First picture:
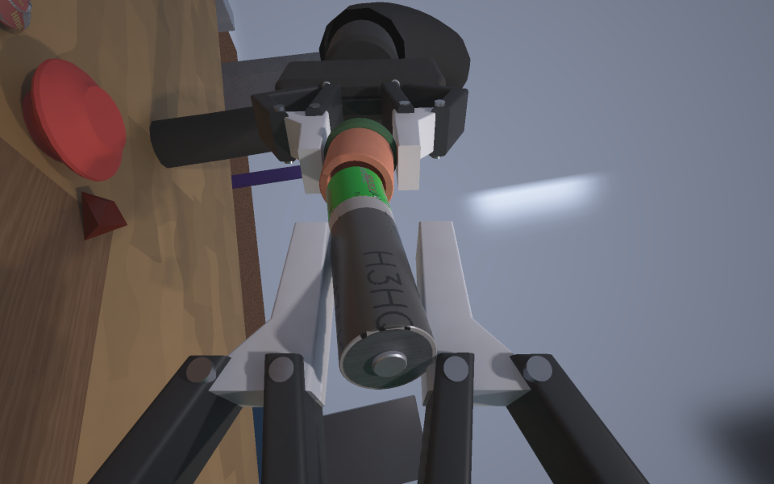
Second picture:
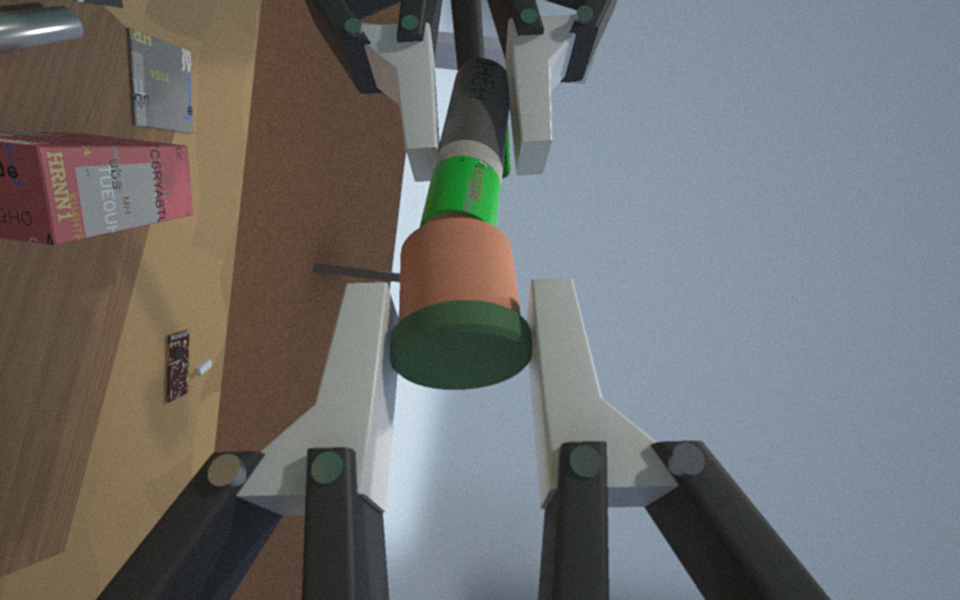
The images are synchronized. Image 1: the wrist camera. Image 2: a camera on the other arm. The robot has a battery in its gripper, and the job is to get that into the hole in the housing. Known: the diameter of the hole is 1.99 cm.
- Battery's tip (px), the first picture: (355, 192)
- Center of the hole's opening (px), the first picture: (356, 187)
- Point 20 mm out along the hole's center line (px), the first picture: (351, 222)
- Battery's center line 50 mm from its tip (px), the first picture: (377, 303)
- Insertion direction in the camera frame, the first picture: [0.00, -0.62, 0.79]
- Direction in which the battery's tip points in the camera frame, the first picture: [-0.17, -0.57, 0.80]
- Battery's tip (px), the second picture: (456, 238)
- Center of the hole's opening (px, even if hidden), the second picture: (456, 254)
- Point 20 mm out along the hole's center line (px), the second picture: (452, 191)
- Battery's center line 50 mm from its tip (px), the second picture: (478, 113)
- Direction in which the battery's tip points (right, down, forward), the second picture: [-0.10, 0.81, -0.57]
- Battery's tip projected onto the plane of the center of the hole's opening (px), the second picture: (457, 259)
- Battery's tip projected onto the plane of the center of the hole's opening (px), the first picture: (356, 182)
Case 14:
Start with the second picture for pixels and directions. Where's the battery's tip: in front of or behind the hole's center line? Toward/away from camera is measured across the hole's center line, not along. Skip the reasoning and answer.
Behind
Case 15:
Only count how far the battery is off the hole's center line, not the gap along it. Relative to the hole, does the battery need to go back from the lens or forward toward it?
Forward toward the lens, 2.1 mm.
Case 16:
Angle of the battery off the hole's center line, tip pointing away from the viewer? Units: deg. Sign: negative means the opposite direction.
-2
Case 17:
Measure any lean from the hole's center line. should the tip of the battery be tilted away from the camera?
yes
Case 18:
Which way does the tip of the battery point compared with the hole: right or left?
Left
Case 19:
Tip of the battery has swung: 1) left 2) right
1
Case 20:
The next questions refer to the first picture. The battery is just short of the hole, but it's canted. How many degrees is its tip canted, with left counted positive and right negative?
+9°
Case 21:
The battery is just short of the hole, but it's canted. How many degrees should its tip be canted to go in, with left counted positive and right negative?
-9°
